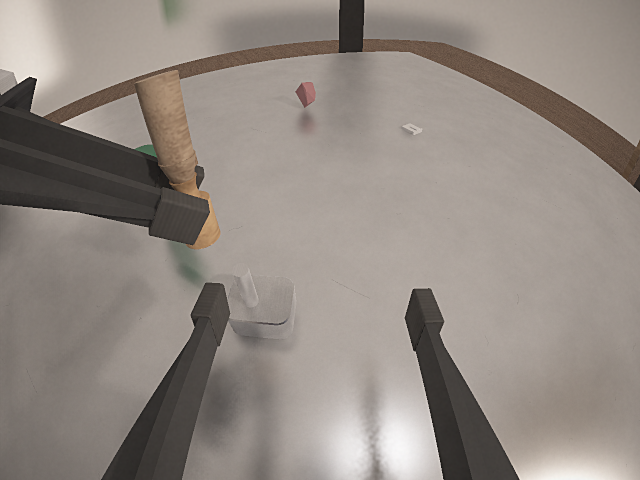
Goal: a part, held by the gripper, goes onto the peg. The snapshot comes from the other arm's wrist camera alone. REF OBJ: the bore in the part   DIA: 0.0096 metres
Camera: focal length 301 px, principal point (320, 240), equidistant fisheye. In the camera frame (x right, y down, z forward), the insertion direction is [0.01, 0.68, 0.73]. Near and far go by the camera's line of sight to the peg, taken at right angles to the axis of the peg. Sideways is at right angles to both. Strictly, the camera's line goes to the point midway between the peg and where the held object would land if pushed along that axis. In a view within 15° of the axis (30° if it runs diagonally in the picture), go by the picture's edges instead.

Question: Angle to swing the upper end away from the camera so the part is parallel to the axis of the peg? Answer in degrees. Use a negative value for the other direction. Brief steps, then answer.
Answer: Lower end at (202, 237)
50 mm back along its center line: (169, 133)
If it were straight, that would be at (168, 140)
The difference has a component of 7.0 px away from the camera
At about 1.0 px/mm, that's 7.0 / 1.0 = 7.0 mm
Its upper end leans asin(7.0 / 50) = 8° that way, so its lower end points toward the camera
Answer: -8

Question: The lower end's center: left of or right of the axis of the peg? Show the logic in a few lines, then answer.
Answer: Lower end at (202, 237), peg at (240, 269)
Gap along the axis ≈ 30.2 mm
Pushed straight on, it lands at (219, 276)
Its miss has a component of 21.9 px left
Scale that way ≈ 1.86 px/mm
Offset = 21.9 / 1.86 = 11.8 mm
Answer: left
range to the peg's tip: 16.2 cm
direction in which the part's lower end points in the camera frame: [0.06, 0.77, 0.63]
